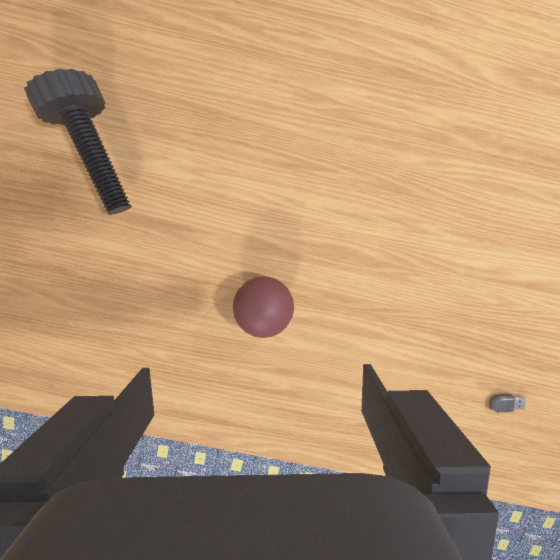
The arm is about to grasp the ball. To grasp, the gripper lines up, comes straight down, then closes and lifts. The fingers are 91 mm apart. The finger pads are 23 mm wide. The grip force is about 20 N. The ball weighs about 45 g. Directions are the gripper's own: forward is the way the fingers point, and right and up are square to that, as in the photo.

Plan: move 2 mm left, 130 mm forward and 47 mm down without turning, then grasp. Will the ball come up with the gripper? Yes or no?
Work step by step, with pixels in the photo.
Open fingertips: [213, 357] and [319, 355]
Their height above the table: 33 mm
Way in: clear.
Between the pads: nothing. They close 6 mm to the side of it.
Answer: No

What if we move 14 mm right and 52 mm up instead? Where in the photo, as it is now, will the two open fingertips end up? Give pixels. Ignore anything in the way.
[175, 273] and [402, 269]

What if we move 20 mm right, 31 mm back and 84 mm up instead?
[152, 183] and [470, 179]

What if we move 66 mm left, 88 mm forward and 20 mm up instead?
[101, 297] and [234, 295]

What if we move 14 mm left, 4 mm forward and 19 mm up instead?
[120, 348] and [330, 344]
